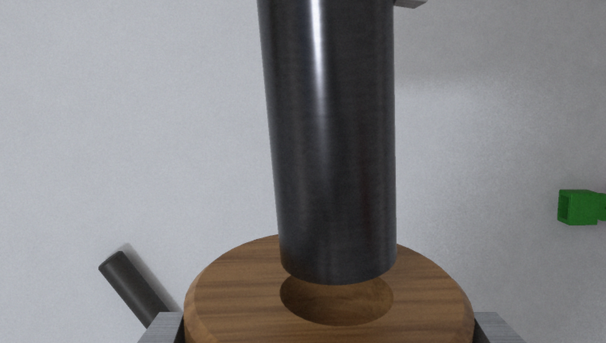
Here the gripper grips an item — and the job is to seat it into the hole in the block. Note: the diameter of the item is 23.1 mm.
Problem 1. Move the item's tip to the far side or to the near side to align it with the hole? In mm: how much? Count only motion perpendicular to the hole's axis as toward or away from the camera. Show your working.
Tip at (338, 255), hole at (336, 293)
Gap along the axis ≈ 8.8 mm
Pushed straight in, it lands at (336, 293)
Its miss has a component of 0.1 px to the far side
Scale that way ≈ 2.61 px/mm
Offset = 0.1 / 2.61 = 0.0 mm
Answer: 0.0 mm
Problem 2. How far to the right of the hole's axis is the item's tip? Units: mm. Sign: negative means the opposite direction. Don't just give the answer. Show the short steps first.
Tip at (338, 255), hole at (336, 293)
Gap along the axis ≈ 8.8 mm
Pushed straight in, it lands at (336, 293)
Its miss has a component of 0.0 px left
Scale that way ≈ 4.91 px/mm
Offset = 0.0 / 4.91 = 0.0 mm
Answer: 0.0
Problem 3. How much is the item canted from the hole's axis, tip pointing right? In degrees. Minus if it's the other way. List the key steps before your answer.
Tip at (338, 255)
30 mm back along its center line: (330, 108)
If it were straight, that would be at (345, 108)
The difference has a component of 14.7 px left
At about 5.55 px/mm, that's 14.7 / 5.55 = 2.6 mm
Its back end leans asin(2.6 / 30) = 5° that way, so its tip points right
Answer: 5
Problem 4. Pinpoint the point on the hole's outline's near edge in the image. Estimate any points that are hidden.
(334, 326)
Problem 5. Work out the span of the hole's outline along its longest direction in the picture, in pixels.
114
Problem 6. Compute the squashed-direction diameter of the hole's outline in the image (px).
61
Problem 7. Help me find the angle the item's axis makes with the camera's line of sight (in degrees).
62
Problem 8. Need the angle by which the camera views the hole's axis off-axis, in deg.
58
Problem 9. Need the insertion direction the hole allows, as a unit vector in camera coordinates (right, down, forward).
[-0.01, 0.92, 0.38]
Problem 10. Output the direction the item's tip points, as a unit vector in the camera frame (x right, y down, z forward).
[0.08, 0.92, 0.38]
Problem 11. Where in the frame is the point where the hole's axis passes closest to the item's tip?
(338, 255)
